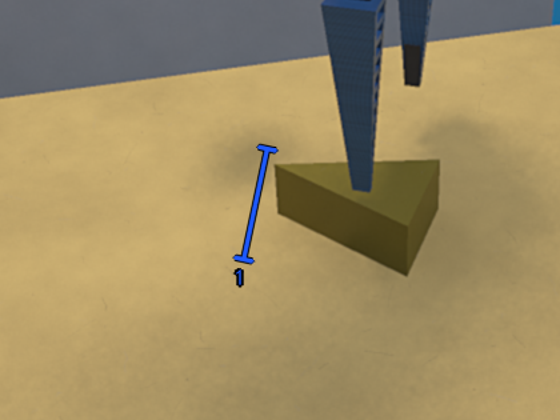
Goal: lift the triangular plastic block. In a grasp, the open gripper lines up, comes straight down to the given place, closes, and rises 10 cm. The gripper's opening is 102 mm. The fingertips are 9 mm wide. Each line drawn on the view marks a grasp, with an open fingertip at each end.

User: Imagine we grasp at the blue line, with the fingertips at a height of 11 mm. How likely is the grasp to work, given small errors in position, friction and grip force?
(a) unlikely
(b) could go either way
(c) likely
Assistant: a
